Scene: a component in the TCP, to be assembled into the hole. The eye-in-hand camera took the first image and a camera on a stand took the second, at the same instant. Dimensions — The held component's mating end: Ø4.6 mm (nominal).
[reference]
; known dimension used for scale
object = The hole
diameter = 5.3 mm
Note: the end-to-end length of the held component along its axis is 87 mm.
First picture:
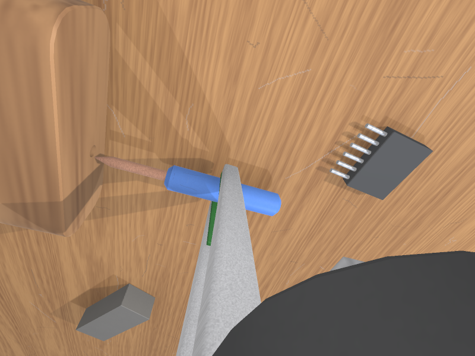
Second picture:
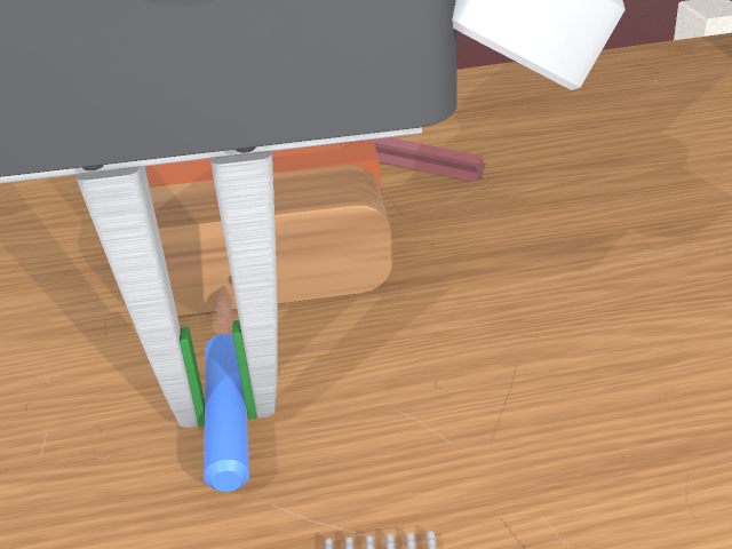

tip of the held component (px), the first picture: (95, 157)
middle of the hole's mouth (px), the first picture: (92, 151)
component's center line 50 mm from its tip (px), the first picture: (206, 186)
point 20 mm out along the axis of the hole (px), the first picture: (141, 164)
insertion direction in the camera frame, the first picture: [-0.94, -0.27, -0.18]
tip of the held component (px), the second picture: (224, 286)
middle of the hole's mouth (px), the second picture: (236, 280)
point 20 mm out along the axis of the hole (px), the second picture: (237, 315)
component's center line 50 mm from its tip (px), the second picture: (225, 386)
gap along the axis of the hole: 0.2 mm
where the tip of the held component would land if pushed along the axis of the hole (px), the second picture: (224, 286)
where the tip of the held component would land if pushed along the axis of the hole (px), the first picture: (94, 157)
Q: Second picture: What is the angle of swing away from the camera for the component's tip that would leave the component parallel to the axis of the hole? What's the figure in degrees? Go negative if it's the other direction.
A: 1
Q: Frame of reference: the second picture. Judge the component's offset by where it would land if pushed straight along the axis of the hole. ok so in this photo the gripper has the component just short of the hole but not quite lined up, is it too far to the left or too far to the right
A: too far to the left
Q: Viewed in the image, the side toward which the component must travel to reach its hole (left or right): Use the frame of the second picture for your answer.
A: Right
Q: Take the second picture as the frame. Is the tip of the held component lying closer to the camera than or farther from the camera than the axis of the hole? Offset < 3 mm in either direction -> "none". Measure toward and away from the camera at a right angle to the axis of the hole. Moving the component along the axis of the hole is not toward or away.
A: none
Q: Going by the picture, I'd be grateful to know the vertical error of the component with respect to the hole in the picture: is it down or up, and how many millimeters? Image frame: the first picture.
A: Down, 2.3 mm
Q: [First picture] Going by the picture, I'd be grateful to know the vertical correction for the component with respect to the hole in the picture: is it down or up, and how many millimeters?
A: Up, 2.3 mm
